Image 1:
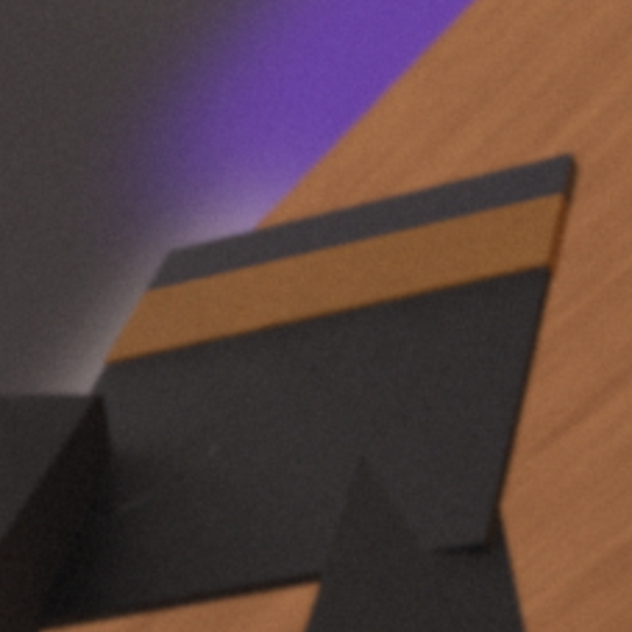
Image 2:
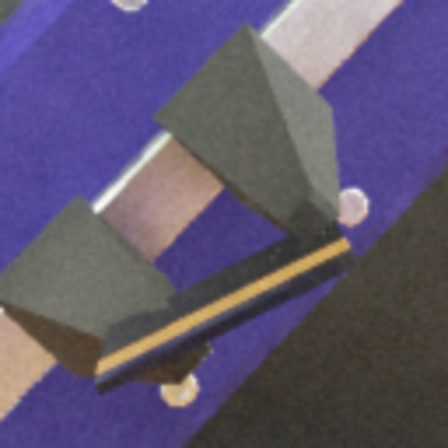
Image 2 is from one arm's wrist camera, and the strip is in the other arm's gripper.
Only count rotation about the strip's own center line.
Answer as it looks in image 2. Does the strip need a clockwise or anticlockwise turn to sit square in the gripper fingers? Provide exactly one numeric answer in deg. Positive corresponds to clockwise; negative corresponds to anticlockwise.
-19
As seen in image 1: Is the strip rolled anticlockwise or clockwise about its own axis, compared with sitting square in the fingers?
anticlockwise
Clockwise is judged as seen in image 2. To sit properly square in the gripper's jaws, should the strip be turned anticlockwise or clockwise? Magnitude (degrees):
anticlockwise, 19 deg
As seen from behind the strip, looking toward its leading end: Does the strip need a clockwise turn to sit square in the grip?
yes
